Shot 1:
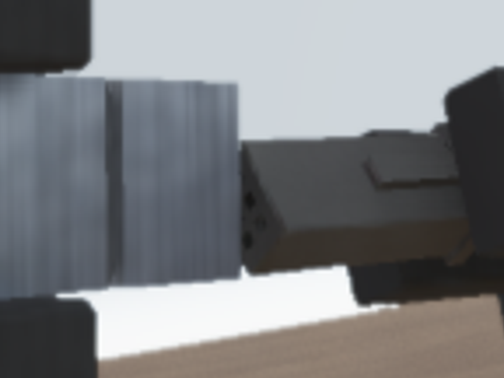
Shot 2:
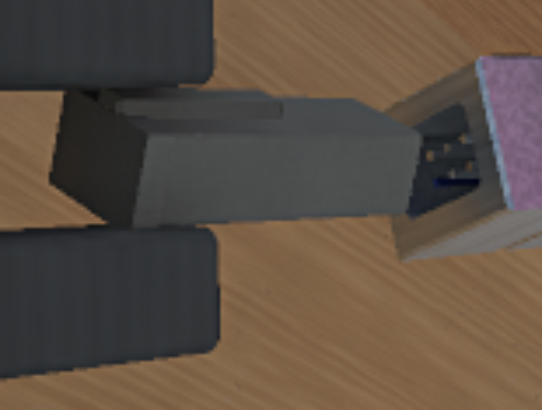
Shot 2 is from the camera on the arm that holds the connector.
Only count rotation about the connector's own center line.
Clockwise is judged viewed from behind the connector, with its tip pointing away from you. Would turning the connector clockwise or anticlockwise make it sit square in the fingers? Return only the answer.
anticlockwise

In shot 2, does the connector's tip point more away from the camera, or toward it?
away
